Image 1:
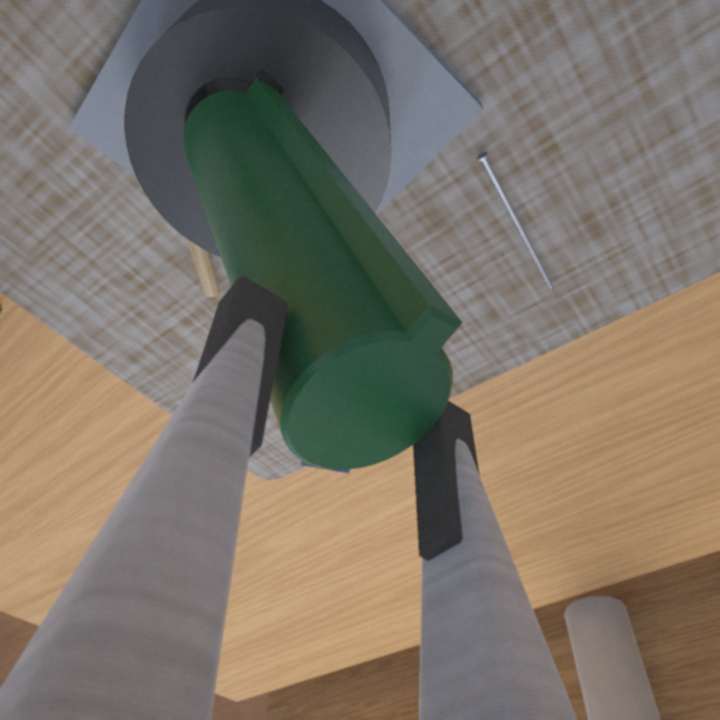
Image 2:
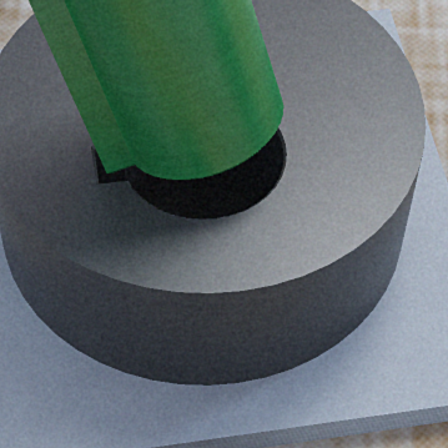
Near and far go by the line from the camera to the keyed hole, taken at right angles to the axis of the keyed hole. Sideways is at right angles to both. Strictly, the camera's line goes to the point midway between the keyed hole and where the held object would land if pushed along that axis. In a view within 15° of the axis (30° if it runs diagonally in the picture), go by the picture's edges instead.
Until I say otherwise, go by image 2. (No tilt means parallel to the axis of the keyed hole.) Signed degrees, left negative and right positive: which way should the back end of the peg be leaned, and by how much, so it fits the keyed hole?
+17°
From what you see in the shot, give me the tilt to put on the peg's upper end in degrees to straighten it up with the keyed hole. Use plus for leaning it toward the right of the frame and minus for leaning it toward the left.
17°
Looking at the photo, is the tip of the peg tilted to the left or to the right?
To the right.
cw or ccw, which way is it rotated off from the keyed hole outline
ccw
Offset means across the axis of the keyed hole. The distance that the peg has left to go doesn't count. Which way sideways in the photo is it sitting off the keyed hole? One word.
right
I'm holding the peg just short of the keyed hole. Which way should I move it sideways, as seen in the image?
Left.
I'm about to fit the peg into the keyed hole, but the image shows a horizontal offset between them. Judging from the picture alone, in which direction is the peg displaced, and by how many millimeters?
Right, 0.7 mm.
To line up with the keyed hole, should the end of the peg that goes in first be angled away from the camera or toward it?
away
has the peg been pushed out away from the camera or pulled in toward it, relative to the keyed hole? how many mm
pushed out away from the camera, 1.0 mm
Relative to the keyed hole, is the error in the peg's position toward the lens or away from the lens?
Away from the lens
